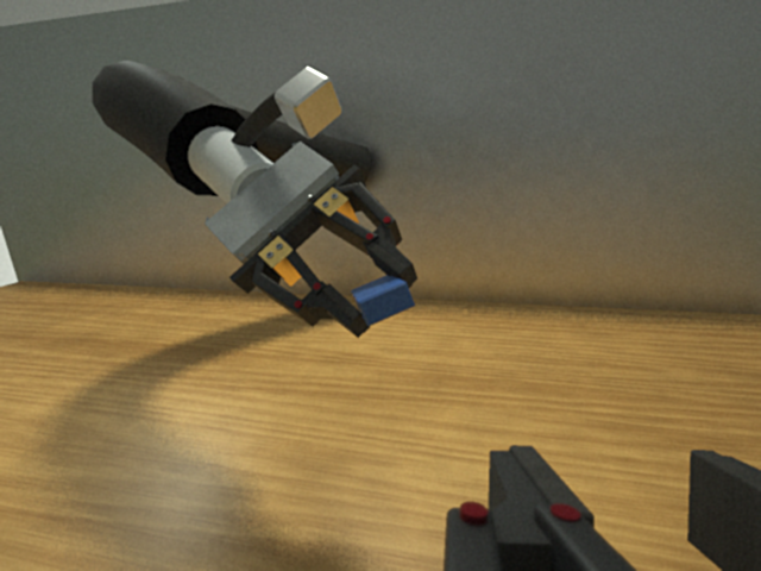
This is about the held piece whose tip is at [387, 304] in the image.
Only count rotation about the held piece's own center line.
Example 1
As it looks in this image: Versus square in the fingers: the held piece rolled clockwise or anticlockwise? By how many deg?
20° clockwise
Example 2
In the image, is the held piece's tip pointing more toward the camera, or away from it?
Toward
